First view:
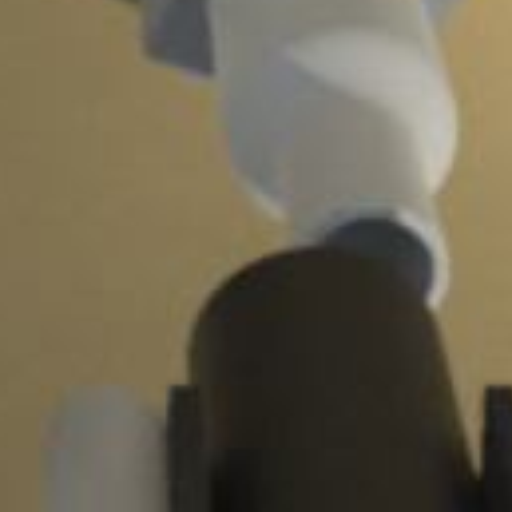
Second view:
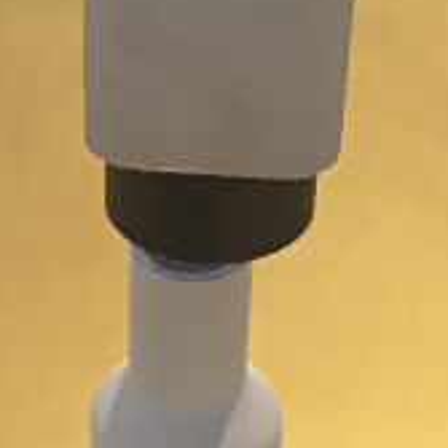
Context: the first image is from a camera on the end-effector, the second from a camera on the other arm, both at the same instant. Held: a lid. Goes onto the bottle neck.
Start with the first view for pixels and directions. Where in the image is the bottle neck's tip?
(371, 274)
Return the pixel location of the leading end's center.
(314, 356)
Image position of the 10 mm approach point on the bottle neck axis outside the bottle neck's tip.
(390, 361)
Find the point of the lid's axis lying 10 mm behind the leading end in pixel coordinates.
(330, 452)
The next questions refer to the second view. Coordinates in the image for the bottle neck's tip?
(191, 242)
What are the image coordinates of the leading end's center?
(209, 205)
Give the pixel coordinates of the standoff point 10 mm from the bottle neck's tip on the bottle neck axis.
(194, 143)
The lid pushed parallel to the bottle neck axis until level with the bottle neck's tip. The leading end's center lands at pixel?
(206, 275)
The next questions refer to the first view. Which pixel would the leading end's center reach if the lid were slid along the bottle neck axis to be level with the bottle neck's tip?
(304, 294)
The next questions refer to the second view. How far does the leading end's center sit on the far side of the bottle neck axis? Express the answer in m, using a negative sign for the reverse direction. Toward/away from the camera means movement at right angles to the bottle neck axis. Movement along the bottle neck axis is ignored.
-0.0047
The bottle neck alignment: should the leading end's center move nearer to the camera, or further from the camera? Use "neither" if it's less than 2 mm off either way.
further
